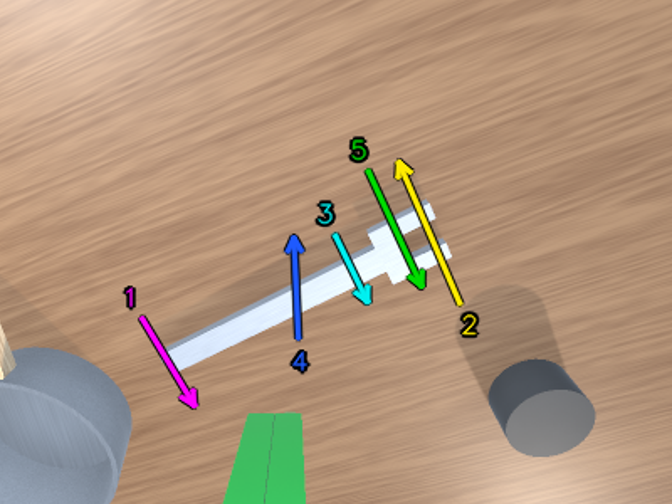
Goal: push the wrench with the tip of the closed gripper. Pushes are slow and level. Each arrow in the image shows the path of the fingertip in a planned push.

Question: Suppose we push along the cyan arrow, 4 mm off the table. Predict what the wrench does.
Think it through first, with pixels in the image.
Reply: The push goes from (335, 235) to (367, 301).
In the image, it goes mostly down.
The center of mass is at (304, 294).
The push's line passes right of the center of mass.
Pushing down, right of the center of mass, turns it clockwise.
Answer: It slides, and turns clockwise by about 20° (seen from above).
